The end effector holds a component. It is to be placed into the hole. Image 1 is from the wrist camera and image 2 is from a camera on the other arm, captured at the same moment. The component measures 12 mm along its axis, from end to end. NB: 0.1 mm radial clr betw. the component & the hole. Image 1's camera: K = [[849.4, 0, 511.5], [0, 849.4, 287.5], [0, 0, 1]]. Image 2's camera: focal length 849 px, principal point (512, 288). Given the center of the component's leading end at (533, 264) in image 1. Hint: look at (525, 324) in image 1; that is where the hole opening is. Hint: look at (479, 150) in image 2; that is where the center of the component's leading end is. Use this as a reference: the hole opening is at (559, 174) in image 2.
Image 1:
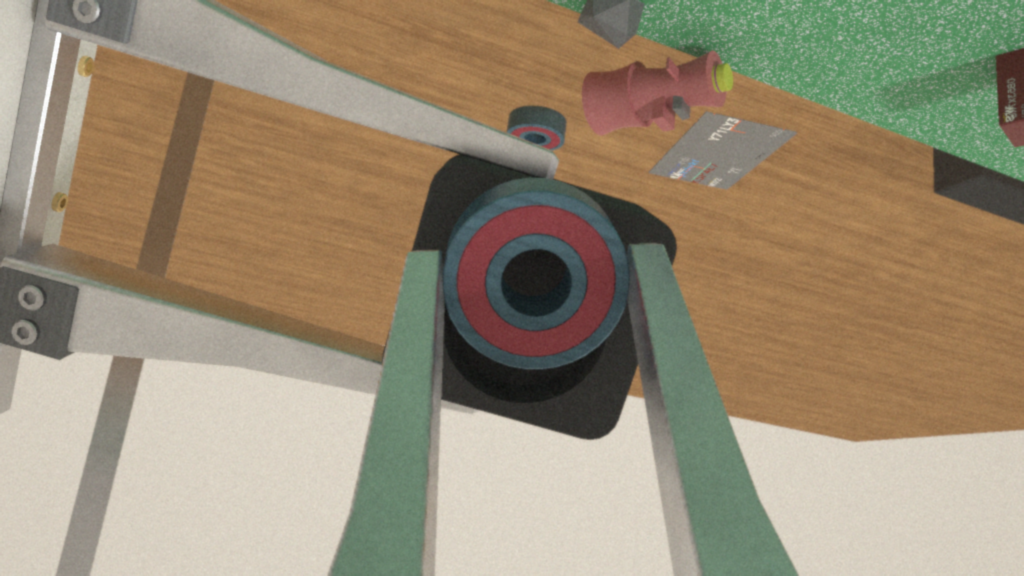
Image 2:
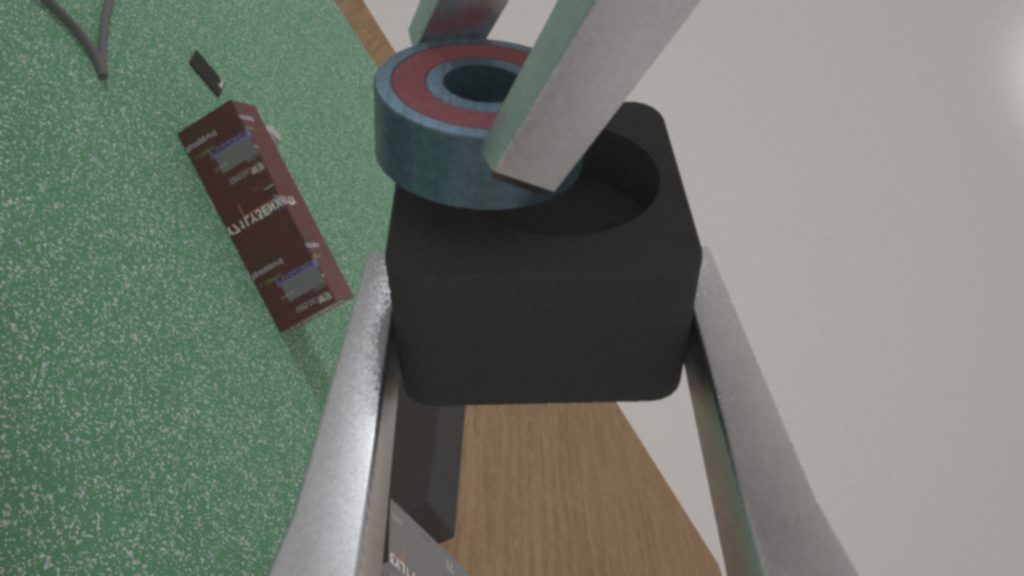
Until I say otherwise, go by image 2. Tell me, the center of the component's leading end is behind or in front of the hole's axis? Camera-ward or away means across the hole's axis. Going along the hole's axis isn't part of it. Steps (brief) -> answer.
Image 2: leading end at (479, 150), hole at (559, 174)
Image 1: leading end at (533, 264), hole at (525, 324)
Let g be the gap along the axis, d the offset away from image 2's camera, and s the offset to the right in image 2
s ≈ -13.5 mm
In image 2 it looks 3.6 mm out along the axis: 0.83 g + 0.56 d + 0.03 s = 3.6
In image 1 it looks 3.0 mm across the axis (right is positive): 0.91 d - 0.42 s = 3.0
Solving: g = 6.8 mm, d = -2.9 mm
Answer: in front
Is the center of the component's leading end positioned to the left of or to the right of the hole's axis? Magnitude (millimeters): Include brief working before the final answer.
Leading end at (479, 150), hole at (559, 174)
Gap along the axis ≈ 6.9 mm
Pushed straight in, it lands at (480, 185)
Its miss has a component of 79.0 px to the left
Scale that way ≈ 5.86 px/mm
Offset = 79.0 / 5.86 = 13.5 mm
Answer: left, 13.5 mm
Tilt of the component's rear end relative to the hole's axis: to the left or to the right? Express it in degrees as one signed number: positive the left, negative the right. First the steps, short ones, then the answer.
Leading end at (479, 150)
10 mm back along its center line: (483, 94)
If it were straight, that would be at (477, 95)
The difference has a component of 6.3 px to the right
At about 6.39 px/mm, that's 6.3 / 6.39 = 1.0 mm
Its rear end leans asin(1.0 / 10) = 6° that way, so its leading end points to the left
Answer: -6
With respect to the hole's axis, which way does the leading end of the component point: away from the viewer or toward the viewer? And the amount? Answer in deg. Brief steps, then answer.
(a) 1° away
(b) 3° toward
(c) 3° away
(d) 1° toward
If it were straight, the component would be seen about 57° from end-on
It's seen about 60° from end-on
Its rear end leans 60 - 57 = 3° away from the viewer, so its leading end points toward the viewer
Answer: b
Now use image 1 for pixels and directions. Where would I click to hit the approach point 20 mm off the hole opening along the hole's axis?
(528, 351)
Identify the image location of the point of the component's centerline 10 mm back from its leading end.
(535, 279)
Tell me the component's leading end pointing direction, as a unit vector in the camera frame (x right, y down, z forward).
[-0.02, -0.31, 0.95]
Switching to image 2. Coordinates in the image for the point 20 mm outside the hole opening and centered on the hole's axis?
(563, 67)
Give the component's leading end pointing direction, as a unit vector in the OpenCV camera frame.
[-0.09, 0.77, 0.63]
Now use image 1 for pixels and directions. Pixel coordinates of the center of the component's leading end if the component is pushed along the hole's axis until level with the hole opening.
(532, 258)
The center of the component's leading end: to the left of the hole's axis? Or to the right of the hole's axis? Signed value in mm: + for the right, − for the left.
1.4
